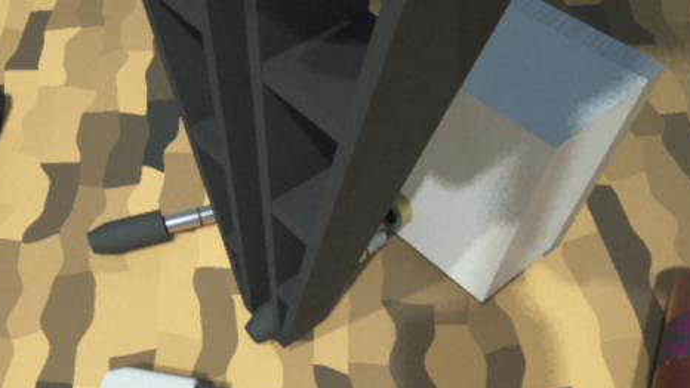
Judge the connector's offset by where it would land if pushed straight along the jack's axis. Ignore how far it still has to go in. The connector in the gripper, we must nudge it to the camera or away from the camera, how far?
To the camera, 5 mm.

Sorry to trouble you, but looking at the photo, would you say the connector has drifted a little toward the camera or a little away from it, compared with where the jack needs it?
away

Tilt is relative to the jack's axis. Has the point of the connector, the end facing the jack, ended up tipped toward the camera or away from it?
Toward the camera

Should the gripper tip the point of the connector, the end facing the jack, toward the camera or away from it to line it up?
Away from it

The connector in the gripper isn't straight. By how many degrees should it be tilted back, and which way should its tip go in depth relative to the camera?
3°, tip away from the camera

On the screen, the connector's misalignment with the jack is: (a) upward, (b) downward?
(b) downward

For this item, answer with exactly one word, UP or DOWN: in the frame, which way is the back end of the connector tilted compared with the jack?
DOWN

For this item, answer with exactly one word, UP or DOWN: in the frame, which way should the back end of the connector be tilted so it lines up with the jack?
UP
